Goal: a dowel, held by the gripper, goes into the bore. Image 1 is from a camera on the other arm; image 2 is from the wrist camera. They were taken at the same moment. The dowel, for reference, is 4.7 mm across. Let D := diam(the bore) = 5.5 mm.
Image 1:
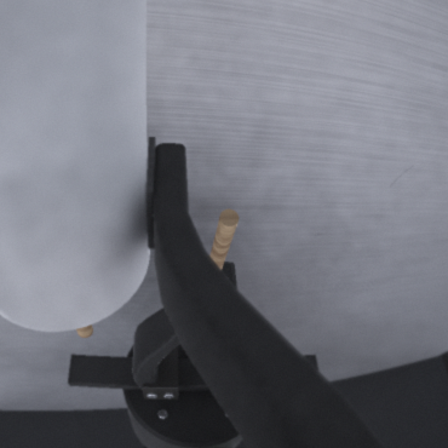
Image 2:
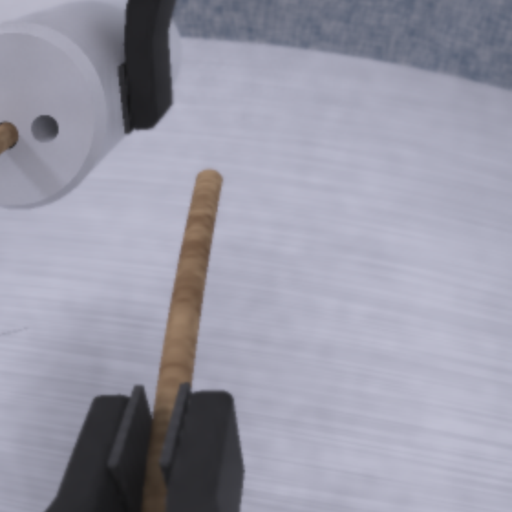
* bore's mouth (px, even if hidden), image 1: [96, 249]
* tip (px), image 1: [229, 217]
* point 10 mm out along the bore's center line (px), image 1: [101, 276]
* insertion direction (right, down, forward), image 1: [0.06, -0.68, -0.73]
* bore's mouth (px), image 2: [44, 128]
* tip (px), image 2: [209, 179]
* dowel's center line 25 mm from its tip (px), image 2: [190, 281]
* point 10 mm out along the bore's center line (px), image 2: [22, 146]
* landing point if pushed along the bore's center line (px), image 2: [212, 174]
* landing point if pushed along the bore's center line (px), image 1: [230, 209]
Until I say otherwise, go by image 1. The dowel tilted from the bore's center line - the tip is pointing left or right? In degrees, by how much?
1° left
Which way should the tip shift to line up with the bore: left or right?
left
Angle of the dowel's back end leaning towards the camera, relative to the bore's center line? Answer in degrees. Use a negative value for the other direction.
-18
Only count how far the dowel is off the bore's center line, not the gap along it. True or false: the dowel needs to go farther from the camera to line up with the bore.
False
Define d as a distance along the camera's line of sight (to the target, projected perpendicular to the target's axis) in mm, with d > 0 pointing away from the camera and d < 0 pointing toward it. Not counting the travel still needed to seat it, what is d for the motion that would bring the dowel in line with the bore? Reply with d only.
-12.3
